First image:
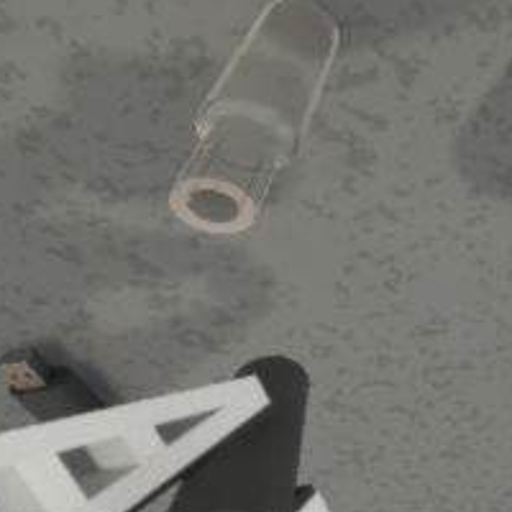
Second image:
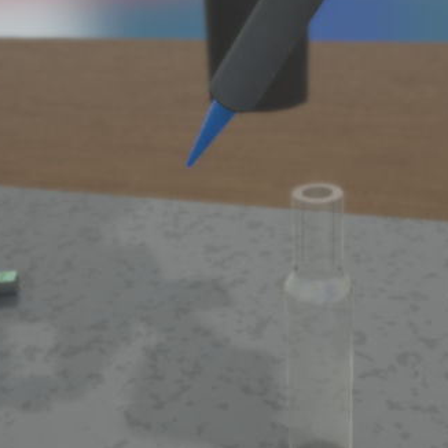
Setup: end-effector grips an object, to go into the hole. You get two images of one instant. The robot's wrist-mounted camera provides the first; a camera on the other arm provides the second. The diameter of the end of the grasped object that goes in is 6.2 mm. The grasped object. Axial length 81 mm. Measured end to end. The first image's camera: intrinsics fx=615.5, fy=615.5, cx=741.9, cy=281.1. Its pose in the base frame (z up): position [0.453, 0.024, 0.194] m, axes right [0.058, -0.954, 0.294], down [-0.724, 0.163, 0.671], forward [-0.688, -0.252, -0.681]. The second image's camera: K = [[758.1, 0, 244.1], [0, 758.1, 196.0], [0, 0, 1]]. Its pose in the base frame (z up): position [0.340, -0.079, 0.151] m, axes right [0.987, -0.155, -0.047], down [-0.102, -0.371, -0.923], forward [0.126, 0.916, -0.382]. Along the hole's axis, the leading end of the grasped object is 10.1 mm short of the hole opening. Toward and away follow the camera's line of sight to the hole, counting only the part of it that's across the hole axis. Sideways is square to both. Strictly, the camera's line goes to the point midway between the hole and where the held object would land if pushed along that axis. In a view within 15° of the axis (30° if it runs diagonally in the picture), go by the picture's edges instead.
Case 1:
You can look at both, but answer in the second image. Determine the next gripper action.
Tilt the object's back end 31.9 degrees left and 14.2 degrees to the far side, pivoting on its leading end. Move the object 0.030 m right and 0.005 m to the far side. Then slide it straight in.
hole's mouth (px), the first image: (213, 206)
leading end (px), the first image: (280, 356)
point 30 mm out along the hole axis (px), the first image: (154, 326)
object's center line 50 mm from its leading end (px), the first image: (251, 449)
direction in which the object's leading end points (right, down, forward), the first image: [-0.54, -0.15, 0.83]
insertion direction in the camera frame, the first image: [-0.29, -0.67, 0.68]
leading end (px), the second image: (188, 165)
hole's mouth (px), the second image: (317, 192)
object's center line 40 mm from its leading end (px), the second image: (277, 22)
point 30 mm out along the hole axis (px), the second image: (316, 69)
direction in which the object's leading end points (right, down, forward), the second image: [-0.49, 0.70, 0.51]
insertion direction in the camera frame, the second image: [0.05, 0.92, 0.38]
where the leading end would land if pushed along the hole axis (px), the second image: (191, 206)
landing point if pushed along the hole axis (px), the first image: (290, 321)
